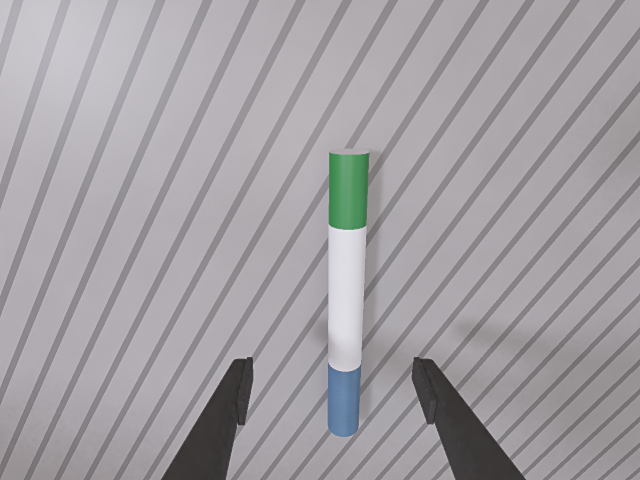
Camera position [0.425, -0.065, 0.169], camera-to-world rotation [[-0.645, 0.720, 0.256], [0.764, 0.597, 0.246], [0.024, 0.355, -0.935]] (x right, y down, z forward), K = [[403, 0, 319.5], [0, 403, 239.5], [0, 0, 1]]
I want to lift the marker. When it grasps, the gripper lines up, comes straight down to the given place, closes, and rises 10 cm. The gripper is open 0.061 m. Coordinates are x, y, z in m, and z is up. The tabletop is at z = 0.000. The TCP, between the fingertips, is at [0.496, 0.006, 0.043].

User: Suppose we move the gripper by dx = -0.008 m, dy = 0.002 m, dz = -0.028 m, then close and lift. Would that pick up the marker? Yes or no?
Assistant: No
